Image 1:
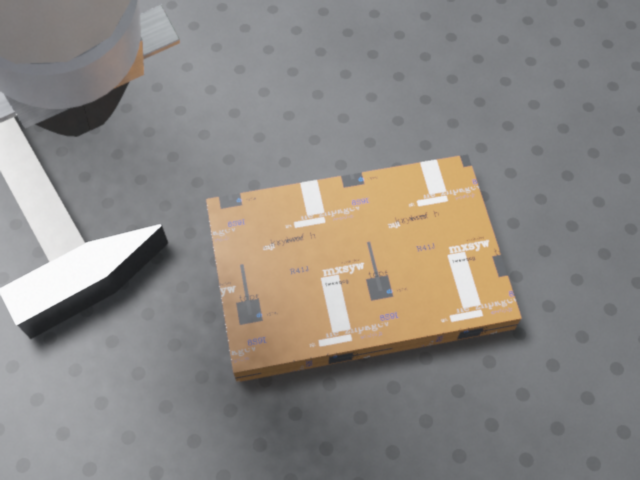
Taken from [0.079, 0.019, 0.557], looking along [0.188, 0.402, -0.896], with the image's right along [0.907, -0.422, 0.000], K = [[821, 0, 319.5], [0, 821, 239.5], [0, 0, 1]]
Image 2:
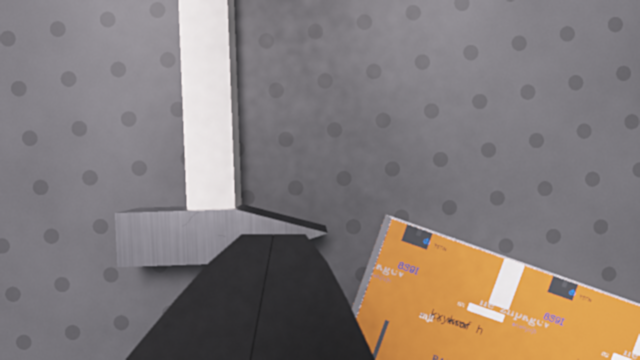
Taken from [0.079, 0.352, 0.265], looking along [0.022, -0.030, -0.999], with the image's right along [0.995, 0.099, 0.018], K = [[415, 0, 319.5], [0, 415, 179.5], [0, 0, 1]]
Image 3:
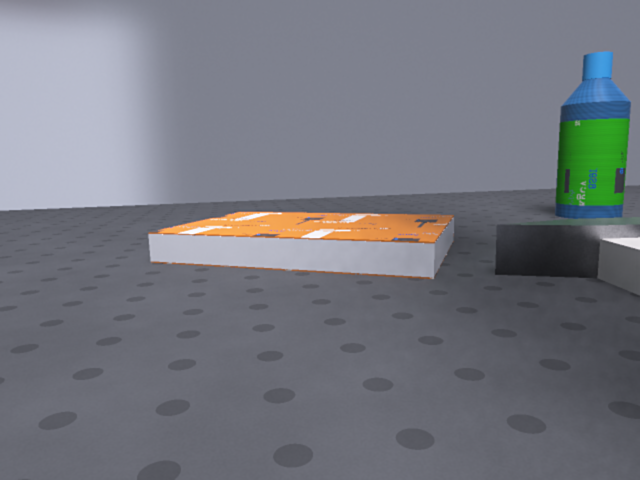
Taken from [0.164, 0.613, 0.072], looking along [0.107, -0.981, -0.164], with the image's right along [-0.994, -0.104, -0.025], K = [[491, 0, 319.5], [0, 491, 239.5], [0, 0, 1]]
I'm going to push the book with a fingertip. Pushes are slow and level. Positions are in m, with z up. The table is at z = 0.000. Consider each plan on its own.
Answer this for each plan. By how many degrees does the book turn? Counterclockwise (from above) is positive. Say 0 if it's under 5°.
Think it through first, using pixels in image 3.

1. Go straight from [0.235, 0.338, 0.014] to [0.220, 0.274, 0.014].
Center of mass: [313, 237]
Path: [250, 260] to [294, 241]
The line of the push goes through the center of mass.
That leaves almost no lever to turn it.
Answer: 0

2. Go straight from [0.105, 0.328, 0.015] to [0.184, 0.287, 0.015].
Center of mass: [313, 237]
Path: [476, 254] to [343, 243]
Looking along the push, its line passes 0.034 m left of the center of mass.
Pushing on the left turns it clockwise.
Answer: -12

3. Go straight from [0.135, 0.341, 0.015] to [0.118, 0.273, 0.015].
Center of mass: [313, 237]
Path: [426, 259] to [440, 239]
Looking along the push, its line passes 0.099 m right of the center of mass.
Pushing on the right turns it counterclockwise.
Answer: 22

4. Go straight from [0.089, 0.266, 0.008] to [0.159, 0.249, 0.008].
Center of mass: [313, 237]
Path: [481, 247] to [379, 243]
Looking along the push, its line passes 0.001 m left of the center of mass.
That leaves almost no lever to turn it.
Answer: 0

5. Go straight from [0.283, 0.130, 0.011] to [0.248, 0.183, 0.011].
Center of mass: [313, 237]
Path: [254, 220] to [278, 227]
Looking along the push, its line passes 0.003 m right of the center of mass.
The fingertip meets that side 47° from head-on, so it slides along it, and the force ends up right of the center of mass.
That turns it counterclockwise.
Answer: 13
